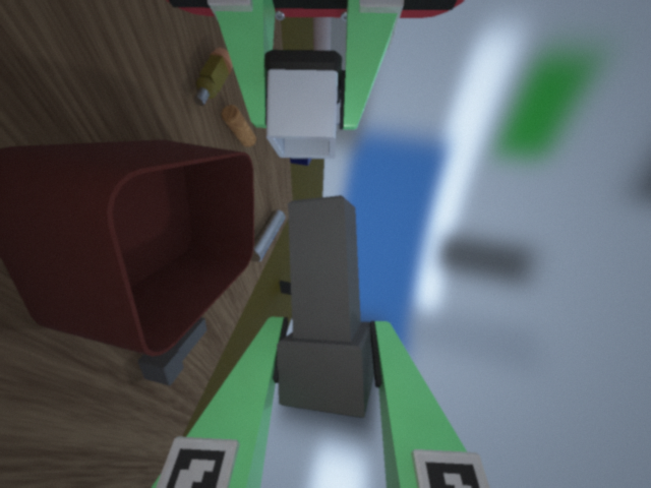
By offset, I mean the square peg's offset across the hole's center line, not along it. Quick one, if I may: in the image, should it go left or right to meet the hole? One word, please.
left

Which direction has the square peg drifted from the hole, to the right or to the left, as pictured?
It has drifted to the right.

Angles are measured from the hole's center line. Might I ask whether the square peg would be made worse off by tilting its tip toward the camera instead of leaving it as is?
No

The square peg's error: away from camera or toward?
Toward the camera.

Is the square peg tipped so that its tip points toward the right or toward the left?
Its tip points toward the left.

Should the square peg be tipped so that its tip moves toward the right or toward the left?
Its tip should move toward the right.

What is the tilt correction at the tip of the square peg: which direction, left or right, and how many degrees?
Right, 4°
